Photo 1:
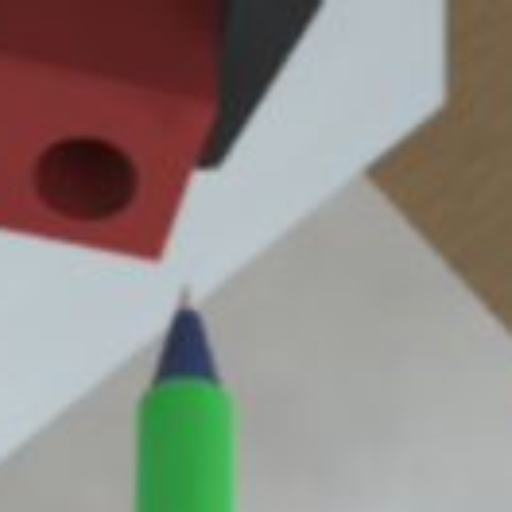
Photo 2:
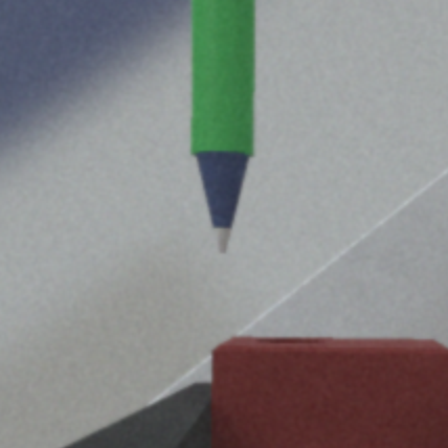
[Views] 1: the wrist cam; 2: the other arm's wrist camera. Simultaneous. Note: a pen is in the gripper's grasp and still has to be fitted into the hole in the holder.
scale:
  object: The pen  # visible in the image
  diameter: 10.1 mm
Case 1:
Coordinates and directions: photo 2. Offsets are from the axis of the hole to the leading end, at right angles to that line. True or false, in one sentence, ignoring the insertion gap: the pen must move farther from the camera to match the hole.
True, it must move farther from the camera.
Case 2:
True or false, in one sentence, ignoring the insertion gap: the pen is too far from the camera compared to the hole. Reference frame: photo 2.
False, it is not too far from the camera.
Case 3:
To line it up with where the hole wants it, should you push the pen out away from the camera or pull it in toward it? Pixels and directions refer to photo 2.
Push out
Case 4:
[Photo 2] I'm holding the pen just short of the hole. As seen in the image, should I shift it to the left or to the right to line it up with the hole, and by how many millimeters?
To the right, 11.3 mm
